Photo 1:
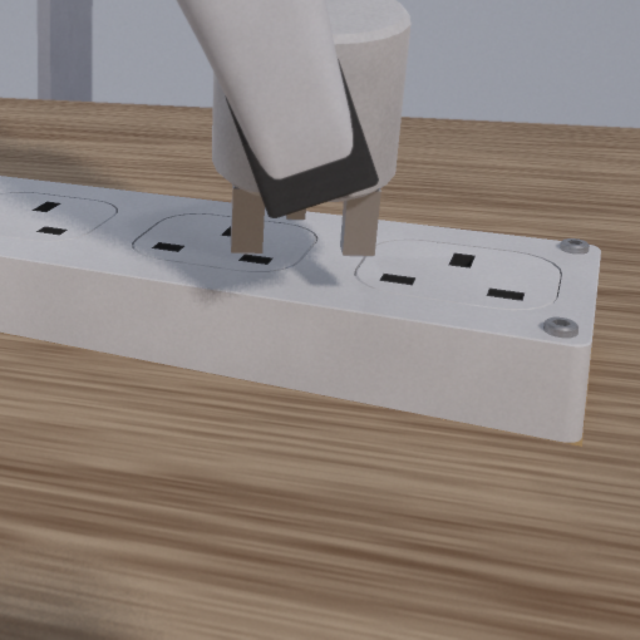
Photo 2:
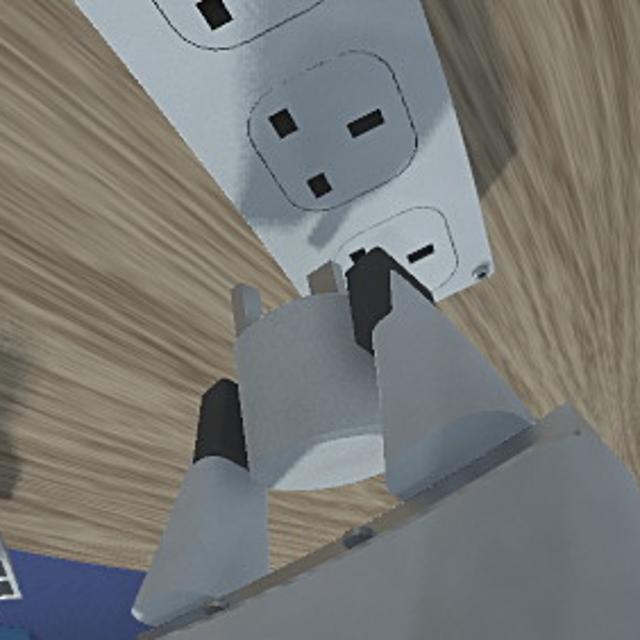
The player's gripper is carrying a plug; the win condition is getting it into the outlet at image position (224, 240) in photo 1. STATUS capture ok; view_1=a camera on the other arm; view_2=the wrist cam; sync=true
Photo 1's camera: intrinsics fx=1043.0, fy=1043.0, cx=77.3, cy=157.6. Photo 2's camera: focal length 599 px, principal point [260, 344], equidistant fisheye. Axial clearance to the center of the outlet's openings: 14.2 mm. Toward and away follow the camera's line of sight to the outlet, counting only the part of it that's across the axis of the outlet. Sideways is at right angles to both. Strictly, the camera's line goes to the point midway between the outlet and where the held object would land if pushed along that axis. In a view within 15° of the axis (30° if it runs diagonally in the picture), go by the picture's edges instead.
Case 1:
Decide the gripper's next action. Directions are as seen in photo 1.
Tilt the plug's rear end 9° further from the camera, pivoting on its tip. Twist it 21° clockwise, as seen from its rear end. Shift the plug 16.1 mm to the left and 31.5 mm further from the camera. Then slide it straight in.
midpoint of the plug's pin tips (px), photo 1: [297, 229]
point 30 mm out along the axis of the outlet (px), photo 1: [225, 121]
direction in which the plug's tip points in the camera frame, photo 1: [0.03, 0.91, 0.41]
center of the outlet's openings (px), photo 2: [338, 137]
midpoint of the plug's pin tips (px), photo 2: [301, 283]
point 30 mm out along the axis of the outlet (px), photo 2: [384, 219]
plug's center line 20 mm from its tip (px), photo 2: [315, 352]
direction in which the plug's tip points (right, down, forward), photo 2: [-0.13, -0.87, 0.48]
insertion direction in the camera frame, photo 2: [-0.23, -0.78, 0.58]
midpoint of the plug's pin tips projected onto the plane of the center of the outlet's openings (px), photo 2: [287, 245]
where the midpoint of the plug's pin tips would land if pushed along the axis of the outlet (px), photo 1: [295, 292]
